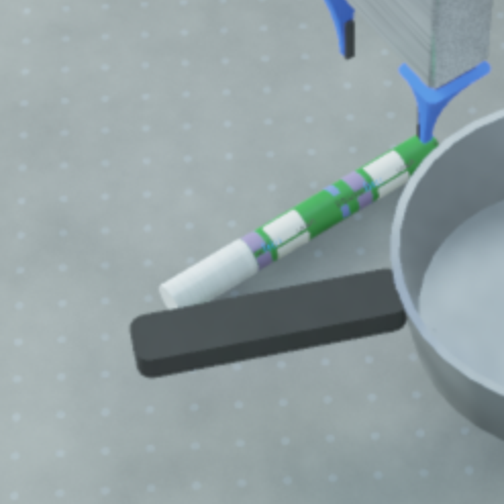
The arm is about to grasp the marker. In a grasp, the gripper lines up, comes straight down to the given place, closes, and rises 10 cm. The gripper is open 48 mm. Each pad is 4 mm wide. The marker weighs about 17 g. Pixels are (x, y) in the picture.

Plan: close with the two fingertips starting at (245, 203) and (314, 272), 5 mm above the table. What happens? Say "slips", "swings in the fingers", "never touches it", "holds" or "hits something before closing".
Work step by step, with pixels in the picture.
Way in: clear.
The fingers overlap it by 11 mm from their tips.
Width at the pads: 15 mm
Once gripped, the pads press on it head-on.
Weight: about 17 g
Center of mass: (303, 222), 11 mm horizontally from the middle of where it's gripped
The pads can hold that.
Answer: holds
